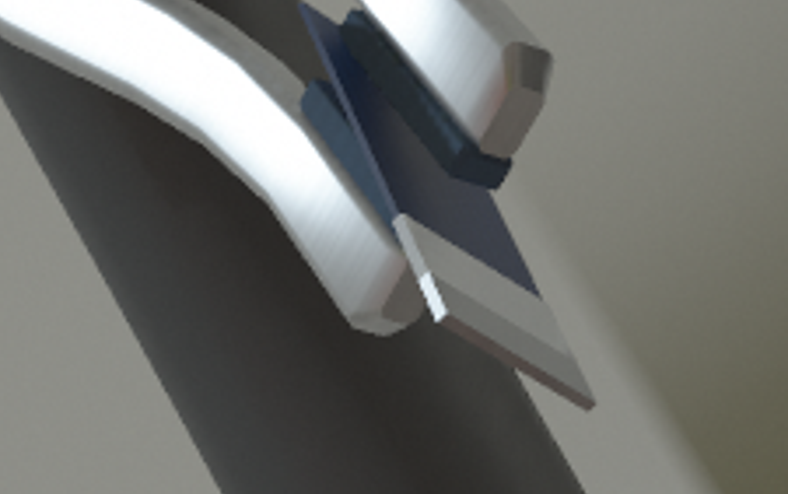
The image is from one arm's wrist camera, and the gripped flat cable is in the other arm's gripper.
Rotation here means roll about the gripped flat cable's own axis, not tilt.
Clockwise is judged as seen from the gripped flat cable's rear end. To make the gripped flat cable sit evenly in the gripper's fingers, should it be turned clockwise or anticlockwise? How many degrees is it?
clockwise, 13 deg

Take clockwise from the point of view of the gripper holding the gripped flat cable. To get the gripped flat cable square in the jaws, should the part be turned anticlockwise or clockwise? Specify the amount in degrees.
clockwise, 13 deg

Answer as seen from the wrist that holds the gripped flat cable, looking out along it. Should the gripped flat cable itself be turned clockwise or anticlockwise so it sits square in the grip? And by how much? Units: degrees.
clockwise, 13 deg
